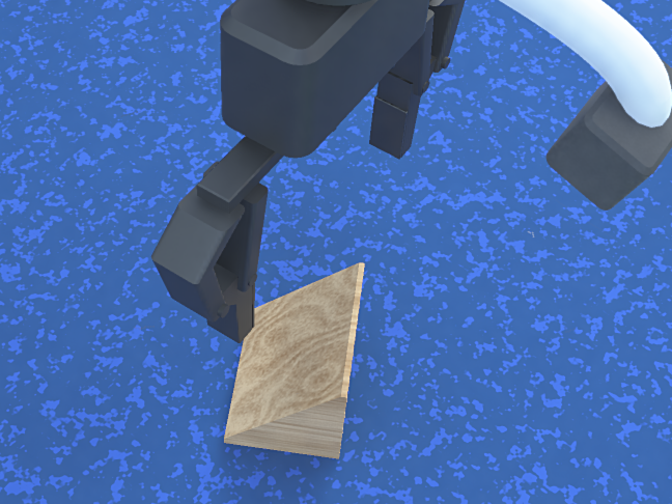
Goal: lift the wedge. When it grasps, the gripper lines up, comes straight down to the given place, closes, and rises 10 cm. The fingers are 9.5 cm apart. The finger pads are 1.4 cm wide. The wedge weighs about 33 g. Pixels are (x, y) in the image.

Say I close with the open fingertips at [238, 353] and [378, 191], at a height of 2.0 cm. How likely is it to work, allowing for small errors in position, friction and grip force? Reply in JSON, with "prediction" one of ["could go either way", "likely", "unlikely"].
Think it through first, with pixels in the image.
Way in: clear.
The fingers overlap it by 0.6 cm from their tips.
They only catch its edge, so the first finger pushes it aside.
Answer: {"prediction": "unlikely"}
